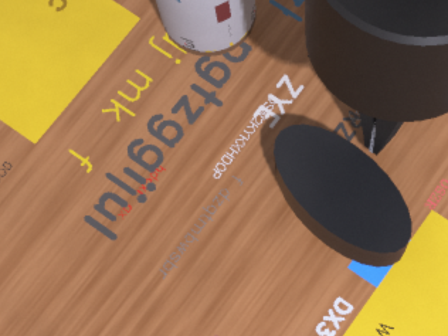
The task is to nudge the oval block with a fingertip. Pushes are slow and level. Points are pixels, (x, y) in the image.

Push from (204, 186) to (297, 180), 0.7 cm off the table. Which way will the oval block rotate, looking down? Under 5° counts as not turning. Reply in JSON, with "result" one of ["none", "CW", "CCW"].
{"result": "CW"}

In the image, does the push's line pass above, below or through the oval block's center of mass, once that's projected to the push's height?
Above it

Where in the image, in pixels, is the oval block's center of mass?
(341, 196)

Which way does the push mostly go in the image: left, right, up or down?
right
